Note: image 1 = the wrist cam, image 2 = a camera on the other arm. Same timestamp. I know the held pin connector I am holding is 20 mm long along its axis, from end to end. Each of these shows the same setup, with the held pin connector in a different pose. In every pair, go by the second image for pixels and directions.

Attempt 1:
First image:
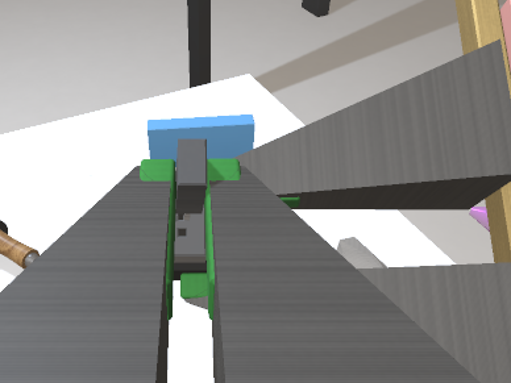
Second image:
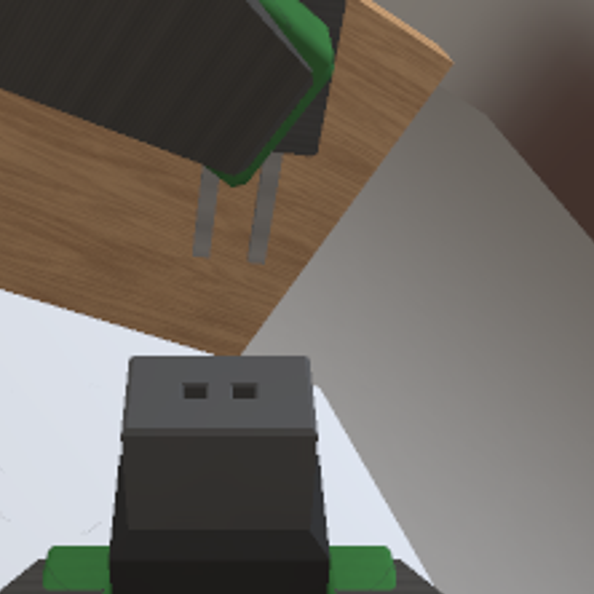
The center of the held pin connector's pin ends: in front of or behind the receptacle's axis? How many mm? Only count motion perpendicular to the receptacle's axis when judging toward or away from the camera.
In front, 1.0 mm
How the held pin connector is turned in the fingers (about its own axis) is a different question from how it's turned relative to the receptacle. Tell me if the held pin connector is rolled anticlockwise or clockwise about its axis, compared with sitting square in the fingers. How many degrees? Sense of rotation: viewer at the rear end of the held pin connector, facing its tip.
Anticlockwise, 0.2 deg
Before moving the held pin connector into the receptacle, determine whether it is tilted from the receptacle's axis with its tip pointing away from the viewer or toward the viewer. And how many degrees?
Away, 2.9 deg

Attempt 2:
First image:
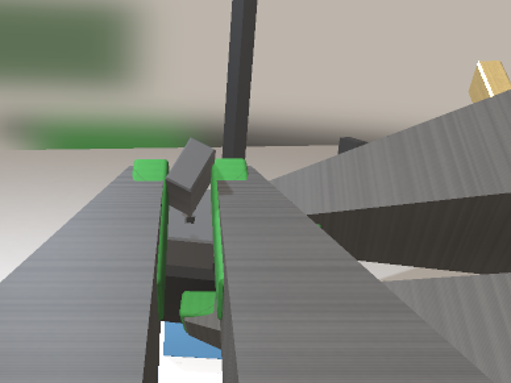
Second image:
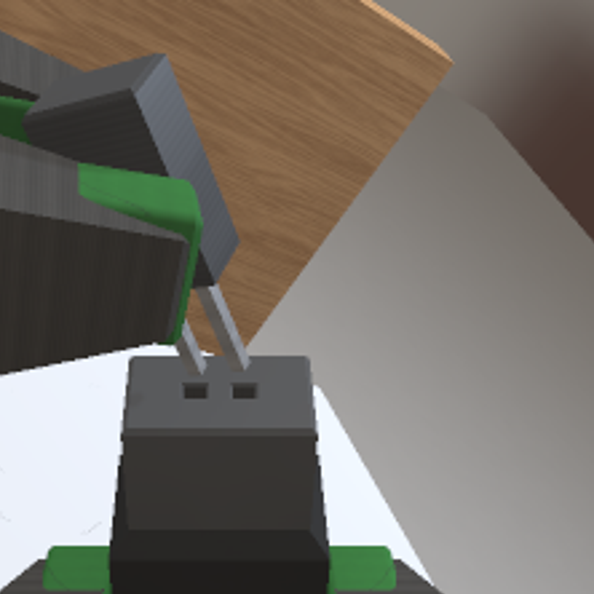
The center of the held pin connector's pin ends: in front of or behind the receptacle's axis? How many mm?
Behind, 0.2 mm
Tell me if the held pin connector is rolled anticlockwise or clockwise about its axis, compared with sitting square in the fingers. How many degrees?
Clockwise, 29.1 deg
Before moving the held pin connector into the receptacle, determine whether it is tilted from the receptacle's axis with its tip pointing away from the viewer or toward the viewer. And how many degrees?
Away, 1.8 deg
